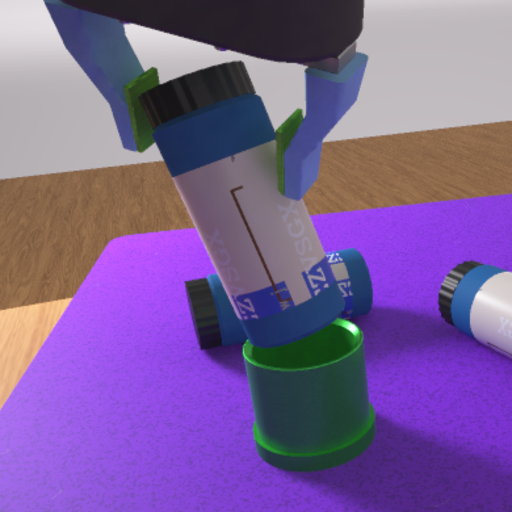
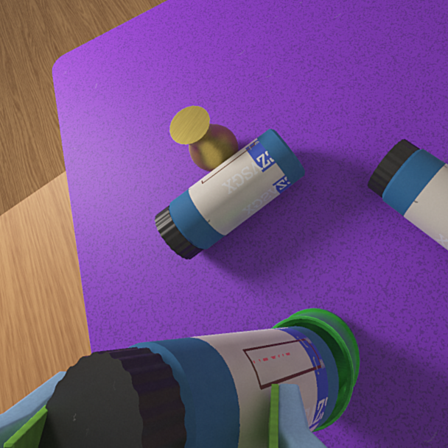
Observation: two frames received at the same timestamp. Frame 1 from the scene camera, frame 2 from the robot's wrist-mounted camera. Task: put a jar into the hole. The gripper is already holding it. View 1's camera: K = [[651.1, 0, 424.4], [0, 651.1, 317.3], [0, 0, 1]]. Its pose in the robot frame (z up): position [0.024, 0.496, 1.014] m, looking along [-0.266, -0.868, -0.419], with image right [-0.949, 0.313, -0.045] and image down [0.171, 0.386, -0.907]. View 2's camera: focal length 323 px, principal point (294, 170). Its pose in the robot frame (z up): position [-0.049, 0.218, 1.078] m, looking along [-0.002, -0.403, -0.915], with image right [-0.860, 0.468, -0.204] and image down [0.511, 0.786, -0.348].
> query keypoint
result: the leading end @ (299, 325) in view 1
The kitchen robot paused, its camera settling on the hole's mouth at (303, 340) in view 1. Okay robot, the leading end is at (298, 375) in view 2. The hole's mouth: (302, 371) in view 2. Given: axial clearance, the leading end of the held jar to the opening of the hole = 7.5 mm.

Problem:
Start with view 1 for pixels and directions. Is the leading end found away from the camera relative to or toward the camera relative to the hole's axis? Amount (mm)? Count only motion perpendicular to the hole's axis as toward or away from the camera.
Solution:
0.1 mm toward

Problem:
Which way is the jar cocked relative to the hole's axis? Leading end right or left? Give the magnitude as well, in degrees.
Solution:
15° right

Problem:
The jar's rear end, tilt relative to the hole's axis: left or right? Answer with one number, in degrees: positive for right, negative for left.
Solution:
-15

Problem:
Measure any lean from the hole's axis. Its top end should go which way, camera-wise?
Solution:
Toward the camera.
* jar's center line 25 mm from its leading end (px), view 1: (276, 273)
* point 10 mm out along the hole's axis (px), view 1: (300, 320)
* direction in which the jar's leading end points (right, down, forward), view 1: [0.33, 0.89, 0.32]
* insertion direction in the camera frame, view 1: [0.05, 0.91, 0.42]
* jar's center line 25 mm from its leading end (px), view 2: (271, 385)
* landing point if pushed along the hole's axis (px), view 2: (301, 371)
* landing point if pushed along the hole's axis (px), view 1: (302, 340)

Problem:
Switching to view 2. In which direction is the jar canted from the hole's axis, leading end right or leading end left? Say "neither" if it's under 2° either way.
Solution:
right

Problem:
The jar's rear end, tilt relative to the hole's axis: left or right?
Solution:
left

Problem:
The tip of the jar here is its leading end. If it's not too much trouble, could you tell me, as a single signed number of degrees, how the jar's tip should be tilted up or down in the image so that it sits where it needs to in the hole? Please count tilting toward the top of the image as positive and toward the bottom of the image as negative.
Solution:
+2°
